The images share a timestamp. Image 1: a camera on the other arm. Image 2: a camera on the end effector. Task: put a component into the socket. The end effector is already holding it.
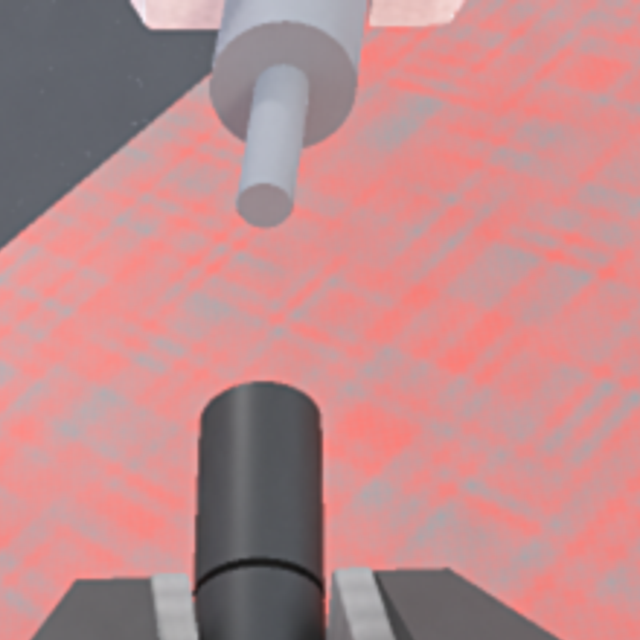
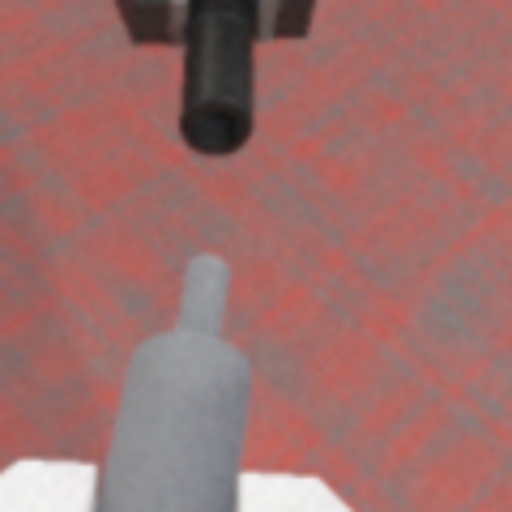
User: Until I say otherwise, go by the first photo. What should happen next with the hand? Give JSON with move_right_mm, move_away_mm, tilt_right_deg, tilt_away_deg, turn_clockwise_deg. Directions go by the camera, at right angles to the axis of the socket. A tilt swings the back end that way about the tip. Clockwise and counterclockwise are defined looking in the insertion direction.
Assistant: {"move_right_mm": -0.1, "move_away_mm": 0.0, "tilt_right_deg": -6, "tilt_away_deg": 0, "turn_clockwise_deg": 0}
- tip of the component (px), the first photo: (264, 206)
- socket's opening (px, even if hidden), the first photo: (260, 420)
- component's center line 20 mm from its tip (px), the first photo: (290, 35)
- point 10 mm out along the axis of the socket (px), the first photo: (261, 311)
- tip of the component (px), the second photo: (209, 269)
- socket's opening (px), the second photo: (216, 129)
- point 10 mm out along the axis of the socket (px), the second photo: (213, 193)
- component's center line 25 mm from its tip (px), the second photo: (171, 478)
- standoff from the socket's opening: 20.8 mm
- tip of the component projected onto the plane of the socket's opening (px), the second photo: (214, 129)
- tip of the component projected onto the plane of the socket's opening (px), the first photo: (262, 420)
